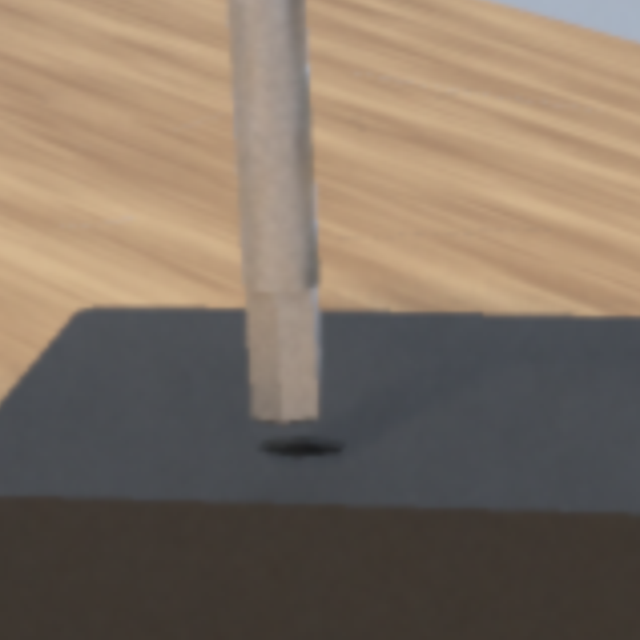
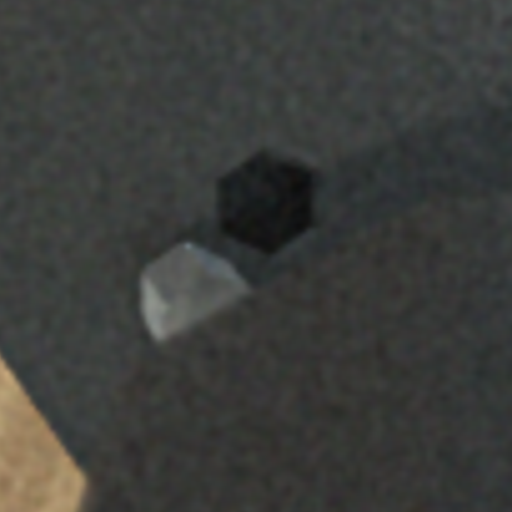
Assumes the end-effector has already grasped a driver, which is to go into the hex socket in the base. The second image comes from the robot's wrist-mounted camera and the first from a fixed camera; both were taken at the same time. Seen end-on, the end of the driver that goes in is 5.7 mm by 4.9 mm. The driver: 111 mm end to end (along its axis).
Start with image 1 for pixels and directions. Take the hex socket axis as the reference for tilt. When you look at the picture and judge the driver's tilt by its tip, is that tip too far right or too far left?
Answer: The tip is too far right.
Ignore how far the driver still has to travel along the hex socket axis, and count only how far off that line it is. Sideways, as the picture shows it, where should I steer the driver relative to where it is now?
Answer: Further right
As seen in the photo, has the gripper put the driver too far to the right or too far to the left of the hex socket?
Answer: It has put it too far to the left.
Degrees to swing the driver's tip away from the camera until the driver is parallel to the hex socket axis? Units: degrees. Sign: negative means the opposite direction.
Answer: 0
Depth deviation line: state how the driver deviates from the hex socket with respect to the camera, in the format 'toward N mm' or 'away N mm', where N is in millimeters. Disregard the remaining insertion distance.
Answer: toward 6.7 mm
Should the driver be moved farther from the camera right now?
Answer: Yes
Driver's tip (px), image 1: (288, 417)
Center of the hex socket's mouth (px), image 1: (301, 446)
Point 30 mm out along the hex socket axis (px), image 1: (299, 52)
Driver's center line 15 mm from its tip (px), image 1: (277, 218)
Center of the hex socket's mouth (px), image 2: (270, 206)
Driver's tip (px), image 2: (185, 289)
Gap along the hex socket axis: 3.8 mm
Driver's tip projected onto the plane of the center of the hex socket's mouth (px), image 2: (173, 272)
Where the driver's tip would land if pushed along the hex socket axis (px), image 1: (288, 467)
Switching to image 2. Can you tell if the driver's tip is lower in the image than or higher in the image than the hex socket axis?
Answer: Lower
